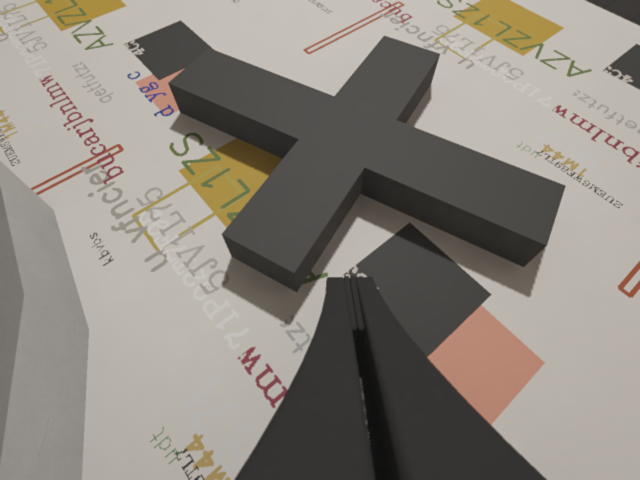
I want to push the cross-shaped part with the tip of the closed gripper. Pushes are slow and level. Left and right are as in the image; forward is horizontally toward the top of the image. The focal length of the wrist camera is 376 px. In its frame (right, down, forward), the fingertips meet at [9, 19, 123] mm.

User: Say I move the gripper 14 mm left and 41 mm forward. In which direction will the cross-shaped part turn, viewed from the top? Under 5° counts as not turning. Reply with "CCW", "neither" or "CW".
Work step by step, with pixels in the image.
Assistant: The push goes from [348, 298] to [308, 196].
In the image, it goes mostly up.
The center of mass is at [347, 144].
The push's line passes left of the center of mass.
Pushing up, left of the center of mass, turns it clockwise.
Answer: CW
